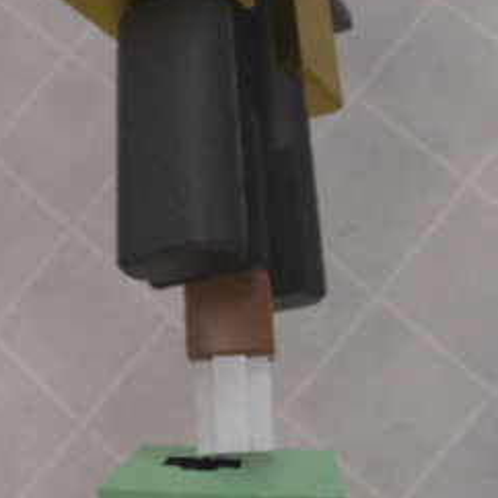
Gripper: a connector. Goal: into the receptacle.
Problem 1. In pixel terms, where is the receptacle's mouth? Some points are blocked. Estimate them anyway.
[202, 462]
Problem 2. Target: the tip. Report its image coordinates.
[237, 454]
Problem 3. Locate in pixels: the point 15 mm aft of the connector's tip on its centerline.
[232, 360]
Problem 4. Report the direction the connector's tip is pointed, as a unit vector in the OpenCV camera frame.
[0.06, 0.96, -0.28]
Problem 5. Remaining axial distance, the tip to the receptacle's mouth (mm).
1.4 mm
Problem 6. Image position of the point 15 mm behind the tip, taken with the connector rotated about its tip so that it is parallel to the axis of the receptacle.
[239, 359]
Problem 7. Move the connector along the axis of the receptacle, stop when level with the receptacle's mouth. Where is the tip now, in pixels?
[237, 463]
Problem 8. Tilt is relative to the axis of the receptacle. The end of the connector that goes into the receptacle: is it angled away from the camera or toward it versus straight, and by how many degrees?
Toward the camera, 15°
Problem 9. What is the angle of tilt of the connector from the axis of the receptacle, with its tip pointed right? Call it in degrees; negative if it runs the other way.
4
